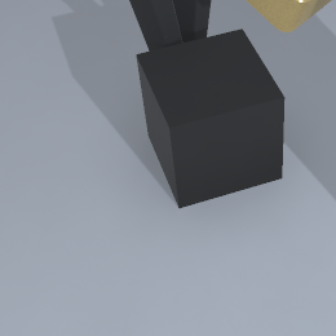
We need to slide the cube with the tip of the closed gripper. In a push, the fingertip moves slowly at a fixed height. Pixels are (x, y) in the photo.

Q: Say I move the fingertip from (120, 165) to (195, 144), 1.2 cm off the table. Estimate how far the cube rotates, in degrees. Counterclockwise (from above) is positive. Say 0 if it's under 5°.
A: 0
